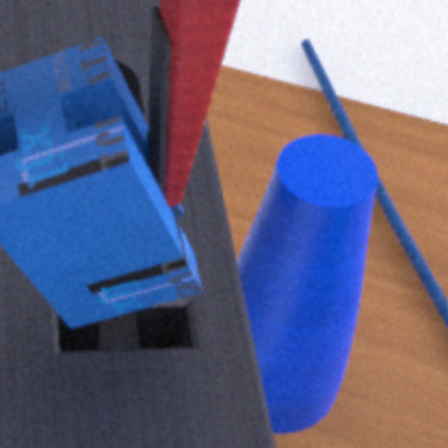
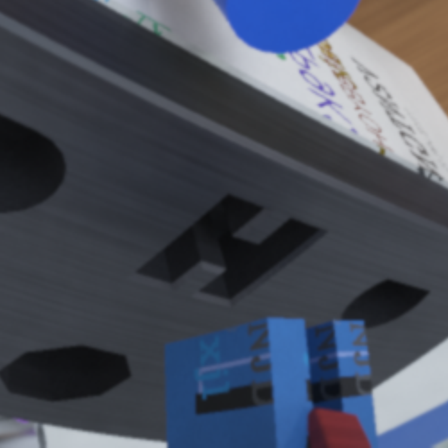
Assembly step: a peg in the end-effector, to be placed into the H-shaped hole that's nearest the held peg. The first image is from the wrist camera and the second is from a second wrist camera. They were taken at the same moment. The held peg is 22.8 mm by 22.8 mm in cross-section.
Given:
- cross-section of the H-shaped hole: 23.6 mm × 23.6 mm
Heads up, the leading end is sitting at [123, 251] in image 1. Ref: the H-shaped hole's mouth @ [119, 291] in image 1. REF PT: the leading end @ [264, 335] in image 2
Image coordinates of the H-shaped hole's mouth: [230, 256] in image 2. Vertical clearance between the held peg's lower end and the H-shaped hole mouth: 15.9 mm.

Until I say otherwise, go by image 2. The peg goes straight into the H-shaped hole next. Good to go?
Not yet. Swing the peg's back end 12° to the right and 17° toward the viewer, pivoting on its leading end. Twist it 4° clockwise, as seen from its back end. Shift the peg 1.6 mm to the left and 2.1 mm toward the viewer. Then guide it straight in.
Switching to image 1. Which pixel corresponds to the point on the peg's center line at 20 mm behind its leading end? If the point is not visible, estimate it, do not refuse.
[86, 194]
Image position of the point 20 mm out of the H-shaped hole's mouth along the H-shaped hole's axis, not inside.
[122, 224]
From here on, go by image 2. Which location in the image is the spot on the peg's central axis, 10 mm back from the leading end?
[269, 393]
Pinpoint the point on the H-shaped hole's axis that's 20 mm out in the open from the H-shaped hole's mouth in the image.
[259, 354]
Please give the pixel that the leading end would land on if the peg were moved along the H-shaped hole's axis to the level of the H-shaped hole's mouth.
[240, 260]
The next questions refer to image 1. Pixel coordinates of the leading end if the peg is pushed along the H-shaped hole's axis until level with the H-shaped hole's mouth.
[121, 303]
